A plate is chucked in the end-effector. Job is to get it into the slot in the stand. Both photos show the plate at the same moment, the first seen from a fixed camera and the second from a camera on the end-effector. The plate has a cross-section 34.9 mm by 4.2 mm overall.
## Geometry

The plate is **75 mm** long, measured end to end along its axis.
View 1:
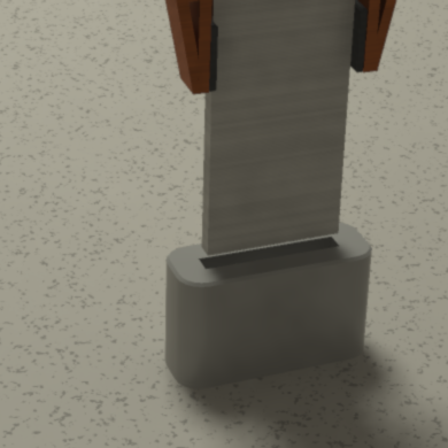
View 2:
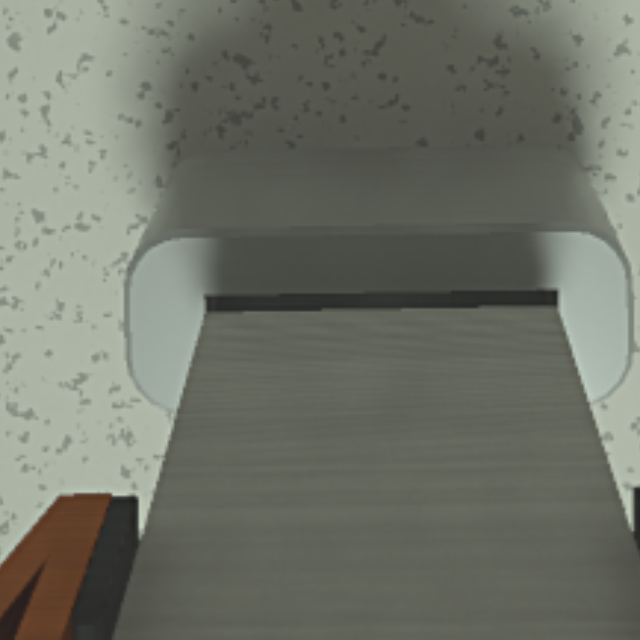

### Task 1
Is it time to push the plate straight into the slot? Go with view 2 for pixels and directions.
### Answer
Yes. It's lined up and straight, so push it straight in.
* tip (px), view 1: (270, 240)
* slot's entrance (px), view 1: (270, 252)
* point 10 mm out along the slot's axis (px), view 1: (271, 217)
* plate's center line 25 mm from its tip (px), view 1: (275, 152)
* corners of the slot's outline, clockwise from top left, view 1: (198, 258), (331, 236), (339, 246), (205, 269)
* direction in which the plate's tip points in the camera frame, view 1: [-0.10, 0.84, 0.53]
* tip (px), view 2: (381, 329)
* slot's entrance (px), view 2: (381, 317)
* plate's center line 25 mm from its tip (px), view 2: (383, 436)
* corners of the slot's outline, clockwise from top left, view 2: (204, 295), (559, 289), (560, 340), (205, 345)
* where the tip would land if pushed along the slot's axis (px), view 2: (381, 316)
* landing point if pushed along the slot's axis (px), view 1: (270, 252)
